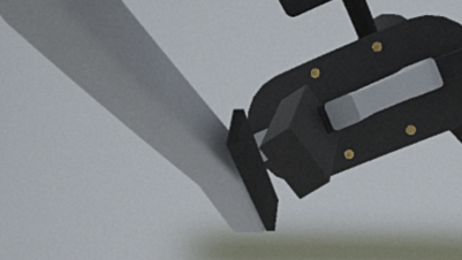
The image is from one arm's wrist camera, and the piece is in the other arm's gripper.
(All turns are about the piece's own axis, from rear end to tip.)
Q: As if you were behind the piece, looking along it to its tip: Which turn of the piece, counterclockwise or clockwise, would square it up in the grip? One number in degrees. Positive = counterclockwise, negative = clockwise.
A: +9

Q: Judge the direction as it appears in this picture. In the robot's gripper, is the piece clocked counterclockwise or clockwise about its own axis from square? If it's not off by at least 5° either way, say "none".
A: counterclockwise

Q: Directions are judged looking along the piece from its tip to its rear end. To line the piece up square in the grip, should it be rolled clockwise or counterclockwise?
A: clockwise

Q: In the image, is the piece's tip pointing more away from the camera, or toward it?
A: toward
